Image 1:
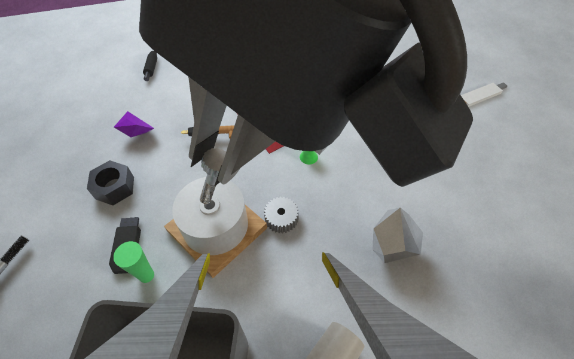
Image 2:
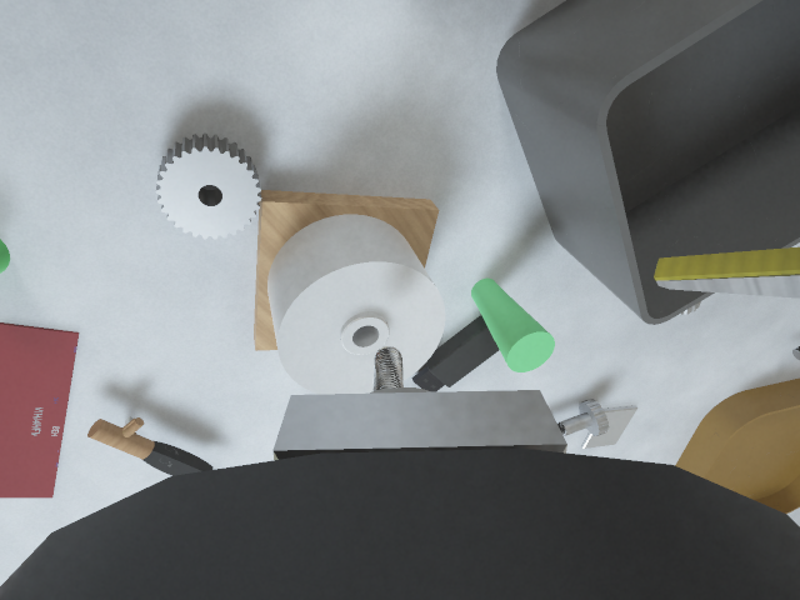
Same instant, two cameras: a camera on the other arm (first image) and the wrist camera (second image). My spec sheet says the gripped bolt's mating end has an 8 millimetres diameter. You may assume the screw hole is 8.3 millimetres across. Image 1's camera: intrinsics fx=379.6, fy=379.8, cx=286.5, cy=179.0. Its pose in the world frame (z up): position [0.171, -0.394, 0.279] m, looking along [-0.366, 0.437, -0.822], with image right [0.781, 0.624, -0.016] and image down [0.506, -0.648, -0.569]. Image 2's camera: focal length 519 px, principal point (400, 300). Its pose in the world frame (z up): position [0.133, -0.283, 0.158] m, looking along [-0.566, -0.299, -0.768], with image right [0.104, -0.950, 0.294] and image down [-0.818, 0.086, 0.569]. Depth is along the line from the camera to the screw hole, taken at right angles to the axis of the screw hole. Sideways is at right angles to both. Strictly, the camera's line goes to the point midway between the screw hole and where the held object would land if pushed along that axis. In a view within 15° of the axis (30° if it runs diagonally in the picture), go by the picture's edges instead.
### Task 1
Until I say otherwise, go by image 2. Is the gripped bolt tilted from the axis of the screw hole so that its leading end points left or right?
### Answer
right
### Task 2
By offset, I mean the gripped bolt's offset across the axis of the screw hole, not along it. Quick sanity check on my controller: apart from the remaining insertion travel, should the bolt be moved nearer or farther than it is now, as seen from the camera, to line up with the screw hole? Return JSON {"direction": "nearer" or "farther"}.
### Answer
{"direction": "farther"}
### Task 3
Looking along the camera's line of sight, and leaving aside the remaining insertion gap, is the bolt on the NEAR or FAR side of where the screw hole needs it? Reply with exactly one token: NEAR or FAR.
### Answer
NEAR
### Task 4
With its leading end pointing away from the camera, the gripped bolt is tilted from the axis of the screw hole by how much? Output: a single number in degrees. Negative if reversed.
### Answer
19
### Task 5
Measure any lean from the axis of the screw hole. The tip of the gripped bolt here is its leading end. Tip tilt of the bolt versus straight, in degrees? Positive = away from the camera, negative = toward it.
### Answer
+19°
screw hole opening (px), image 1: (209, 204)
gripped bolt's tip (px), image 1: (205, 199)
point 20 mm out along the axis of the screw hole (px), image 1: (204, 189)
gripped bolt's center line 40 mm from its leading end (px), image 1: (217, 163)
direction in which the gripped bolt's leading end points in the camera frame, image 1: [-0.34, 0.61, 0.72]
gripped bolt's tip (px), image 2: (388, 358)
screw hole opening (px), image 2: (365, 336)
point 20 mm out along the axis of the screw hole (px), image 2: (383, 382)
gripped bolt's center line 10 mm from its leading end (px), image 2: (388, 376)
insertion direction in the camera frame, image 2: [-0.29, -0.57, 0.77]
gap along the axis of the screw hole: 13.0 mm
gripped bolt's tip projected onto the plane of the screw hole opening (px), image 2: (376, 329)
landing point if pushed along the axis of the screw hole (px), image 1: (208, 209)
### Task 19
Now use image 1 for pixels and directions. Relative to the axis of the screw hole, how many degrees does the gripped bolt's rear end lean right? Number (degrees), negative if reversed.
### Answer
21
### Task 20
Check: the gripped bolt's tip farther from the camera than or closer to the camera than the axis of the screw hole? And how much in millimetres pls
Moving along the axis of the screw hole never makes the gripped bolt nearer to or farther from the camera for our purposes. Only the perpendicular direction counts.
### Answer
closer, 3.4 mm
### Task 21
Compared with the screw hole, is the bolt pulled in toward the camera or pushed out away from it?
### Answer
Pulled in
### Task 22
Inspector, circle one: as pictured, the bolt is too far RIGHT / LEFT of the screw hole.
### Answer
Left
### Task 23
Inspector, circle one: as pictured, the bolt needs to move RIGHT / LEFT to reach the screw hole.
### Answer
Right
